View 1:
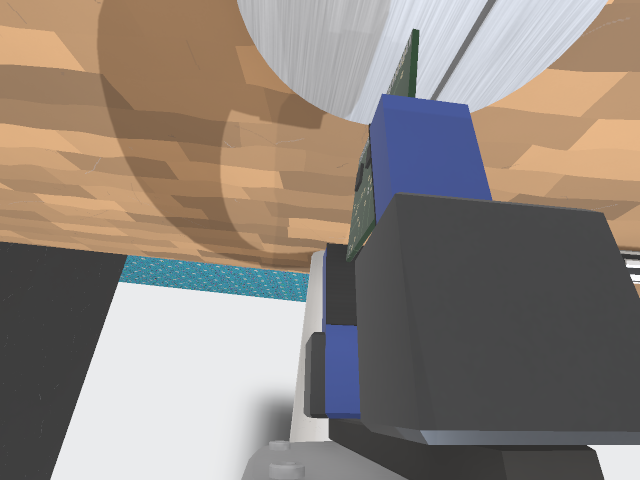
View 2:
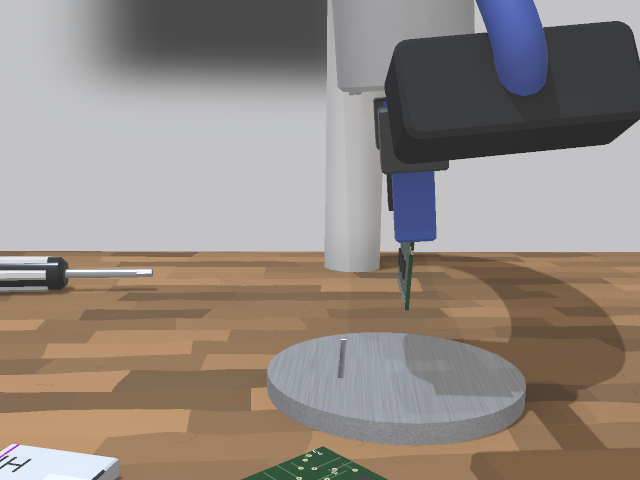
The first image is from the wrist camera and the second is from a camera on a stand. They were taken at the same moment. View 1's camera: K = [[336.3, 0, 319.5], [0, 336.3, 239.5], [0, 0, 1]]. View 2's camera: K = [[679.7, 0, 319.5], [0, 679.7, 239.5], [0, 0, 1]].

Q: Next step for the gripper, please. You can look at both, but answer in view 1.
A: Swing the grasped PCB's back end 2° to the right, pivoting on its leading end. Shift the grasped PCB 23 mm to the right and 11 mm away from the viewer. Then slide it straight in.
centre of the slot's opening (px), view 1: [458, 56]
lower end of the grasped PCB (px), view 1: [382, 109]
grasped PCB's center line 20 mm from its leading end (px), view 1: [376, 164]
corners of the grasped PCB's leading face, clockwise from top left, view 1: [411, 30], [418, 31], [364, 158], [359, 157]
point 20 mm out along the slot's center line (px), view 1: [461, 102]
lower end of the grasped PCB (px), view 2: [402, 295]
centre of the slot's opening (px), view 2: [342, 357]
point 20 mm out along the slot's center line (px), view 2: [343, 313]
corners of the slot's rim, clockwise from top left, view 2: [341, 339], [346, 339], [343, 378], [338, 377]
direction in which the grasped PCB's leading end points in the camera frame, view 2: [-0.06, 0.98, 0.16]
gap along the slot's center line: 29 mm
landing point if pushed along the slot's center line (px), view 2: [400, 359]
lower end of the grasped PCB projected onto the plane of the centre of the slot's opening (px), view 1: [386, 41]
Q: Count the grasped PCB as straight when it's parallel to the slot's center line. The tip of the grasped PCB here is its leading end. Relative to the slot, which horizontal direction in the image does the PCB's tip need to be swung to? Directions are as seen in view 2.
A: Right
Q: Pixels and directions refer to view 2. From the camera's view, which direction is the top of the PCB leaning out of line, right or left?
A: Right
